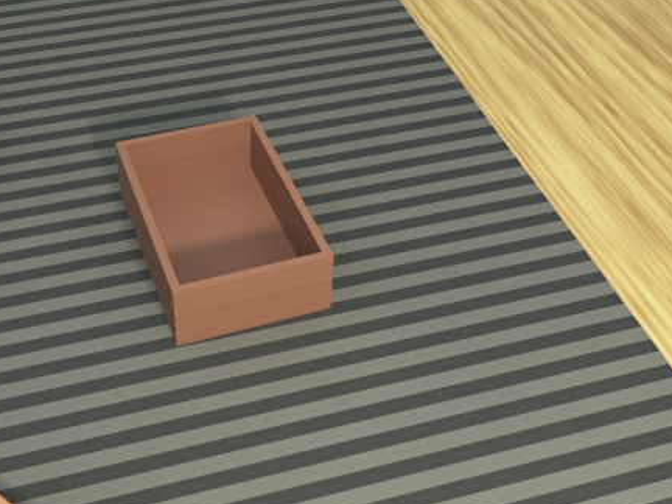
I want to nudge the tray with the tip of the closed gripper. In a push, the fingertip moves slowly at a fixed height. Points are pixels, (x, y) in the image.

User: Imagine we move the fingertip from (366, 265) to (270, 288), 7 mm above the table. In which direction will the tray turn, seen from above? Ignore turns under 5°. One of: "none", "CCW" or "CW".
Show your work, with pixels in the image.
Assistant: In the image, it goes mostly left.
The center of mass is at (219, 229). Projected to the push's height, it's at (219, 237).
The push's line passes below the center of mass.
Pushing left, below the center of mass, turns it clockwise.
Answer: CW
